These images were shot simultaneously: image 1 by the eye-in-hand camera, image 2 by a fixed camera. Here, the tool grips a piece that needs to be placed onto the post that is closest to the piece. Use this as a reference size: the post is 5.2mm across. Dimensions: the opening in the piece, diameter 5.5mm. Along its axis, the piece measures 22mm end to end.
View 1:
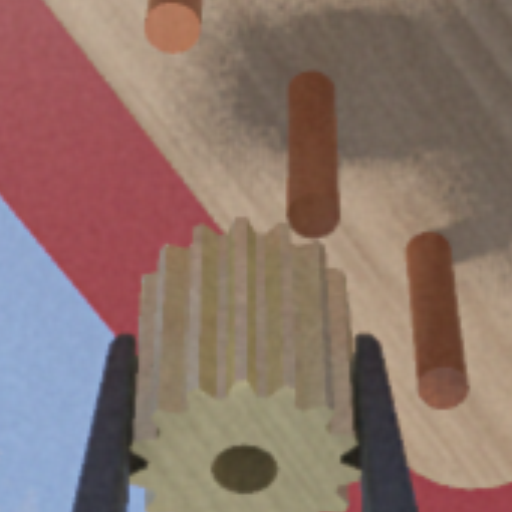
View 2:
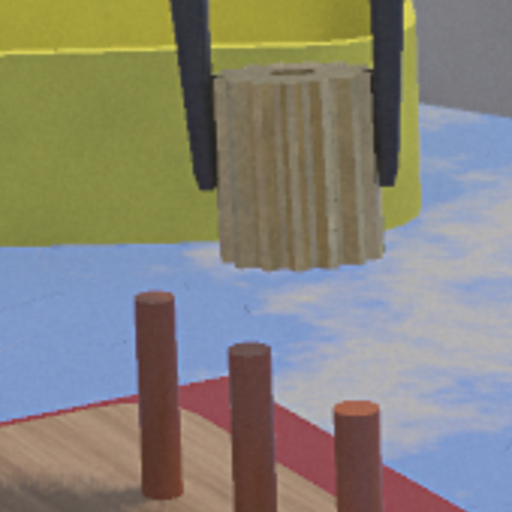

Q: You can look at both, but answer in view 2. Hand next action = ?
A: Swing the piece's rear end 6.0° closer to the camera, pivoting on its leading end. Shift the piece 6.6 mm left and 2.3 mm closer to the camera. Then slide it straight on.
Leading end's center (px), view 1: [244, 301]
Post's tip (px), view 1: [313, 216]
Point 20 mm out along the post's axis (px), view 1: [315, 336]
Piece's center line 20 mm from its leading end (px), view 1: [244, 455]
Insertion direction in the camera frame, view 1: [0.02, -0.43, 0.90]
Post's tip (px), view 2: [249, 349]
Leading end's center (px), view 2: [302, 256]
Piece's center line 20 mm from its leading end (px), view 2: [293, 86]
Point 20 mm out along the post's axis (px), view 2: [242, 183]
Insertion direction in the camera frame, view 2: [0.05, 0.99, 0.14]
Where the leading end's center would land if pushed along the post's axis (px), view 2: [305, 341]
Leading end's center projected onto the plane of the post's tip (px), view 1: [247, 240]
